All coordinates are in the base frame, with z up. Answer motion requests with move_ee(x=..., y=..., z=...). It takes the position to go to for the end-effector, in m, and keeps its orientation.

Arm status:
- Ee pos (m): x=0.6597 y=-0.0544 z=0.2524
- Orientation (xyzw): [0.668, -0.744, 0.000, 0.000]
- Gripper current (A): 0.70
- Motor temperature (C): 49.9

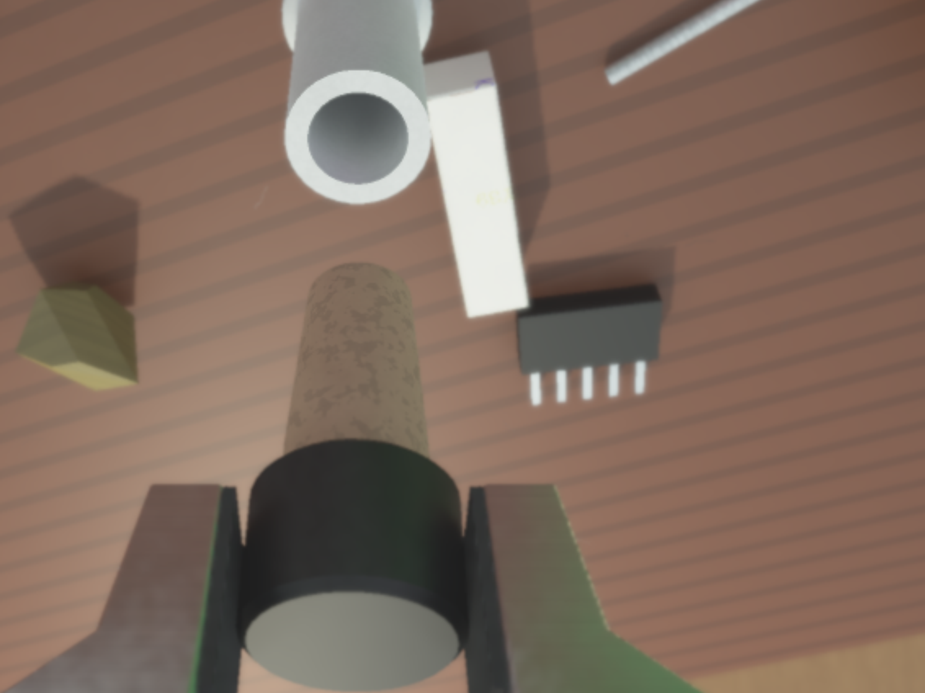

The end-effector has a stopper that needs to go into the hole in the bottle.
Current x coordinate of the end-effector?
0.6597 m

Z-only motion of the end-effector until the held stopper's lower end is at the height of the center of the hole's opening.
move_ee(x=0.6597, y=-0.0544, z=0.2076)
